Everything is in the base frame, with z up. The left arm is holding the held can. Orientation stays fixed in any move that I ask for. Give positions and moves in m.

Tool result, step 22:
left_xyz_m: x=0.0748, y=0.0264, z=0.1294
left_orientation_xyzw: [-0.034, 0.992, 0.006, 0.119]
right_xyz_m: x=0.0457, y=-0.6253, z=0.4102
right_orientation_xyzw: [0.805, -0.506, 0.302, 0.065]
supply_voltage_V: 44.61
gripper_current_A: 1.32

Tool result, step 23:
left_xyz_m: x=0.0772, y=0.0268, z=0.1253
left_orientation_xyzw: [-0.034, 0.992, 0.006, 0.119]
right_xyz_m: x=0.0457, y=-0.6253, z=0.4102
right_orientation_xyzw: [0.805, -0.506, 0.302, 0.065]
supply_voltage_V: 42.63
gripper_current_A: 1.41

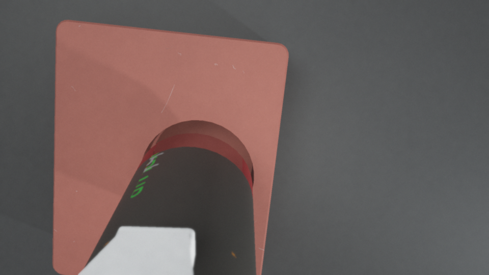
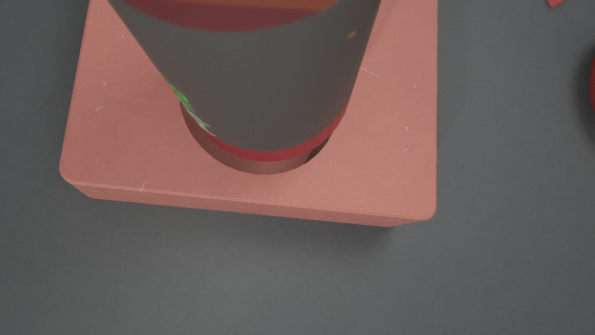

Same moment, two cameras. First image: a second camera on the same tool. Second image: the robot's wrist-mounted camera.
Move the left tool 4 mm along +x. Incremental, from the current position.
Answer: x=0.0040, y=0.0000, z=0.0000

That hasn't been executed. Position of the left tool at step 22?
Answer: x=0.0748, y=0.0264, z=0.1294

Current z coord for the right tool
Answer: 0.4102
